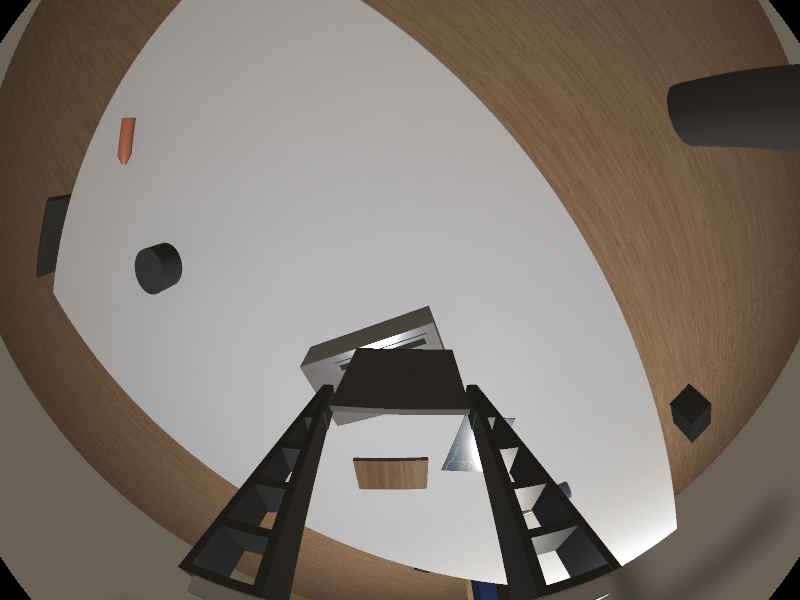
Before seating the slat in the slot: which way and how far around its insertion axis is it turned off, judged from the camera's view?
clockwise 21.0°
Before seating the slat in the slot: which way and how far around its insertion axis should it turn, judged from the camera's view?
counterclockwise 21.0°
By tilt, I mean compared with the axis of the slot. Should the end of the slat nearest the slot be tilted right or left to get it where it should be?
left
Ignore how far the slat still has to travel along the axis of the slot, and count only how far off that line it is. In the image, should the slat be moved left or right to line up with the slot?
Left
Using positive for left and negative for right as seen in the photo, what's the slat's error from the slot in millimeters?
-14.8 mm
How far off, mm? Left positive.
-14.8 mm
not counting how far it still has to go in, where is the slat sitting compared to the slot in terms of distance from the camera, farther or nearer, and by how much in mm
nearer, 8.7 mm
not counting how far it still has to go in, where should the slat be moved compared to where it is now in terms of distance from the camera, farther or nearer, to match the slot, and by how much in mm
farther, 8.7 mm
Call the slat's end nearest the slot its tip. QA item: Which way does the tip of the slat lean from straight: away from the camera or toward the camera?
The tip leans 6.9° away from the camera.
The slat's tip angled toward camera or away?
away
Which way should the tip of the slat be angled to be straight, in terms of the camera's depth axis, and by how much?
Toward the camera, 6.9°
